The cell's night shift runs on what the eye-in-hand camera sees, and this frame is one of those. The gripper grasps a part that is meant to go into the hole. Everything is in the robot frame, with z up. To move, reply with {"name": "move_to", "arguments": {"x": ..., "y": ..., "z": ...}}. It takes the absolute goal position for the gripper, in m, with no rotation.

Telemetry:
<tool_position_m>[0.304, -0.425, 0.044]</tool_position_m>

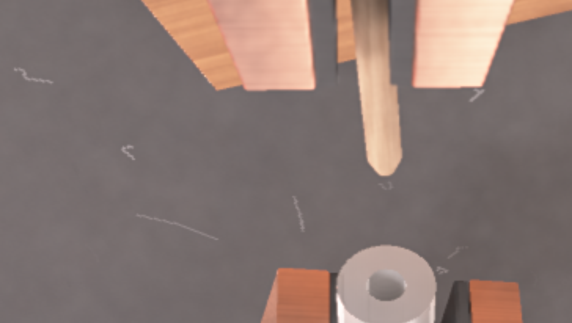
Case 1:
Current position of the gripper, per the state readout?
[0.304, -0.425, 0.044]
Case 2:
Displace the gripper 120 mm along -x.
{"name": "move_to", "arguments": {"x": 0.184, "y": -0.425, "z": 0.044}}
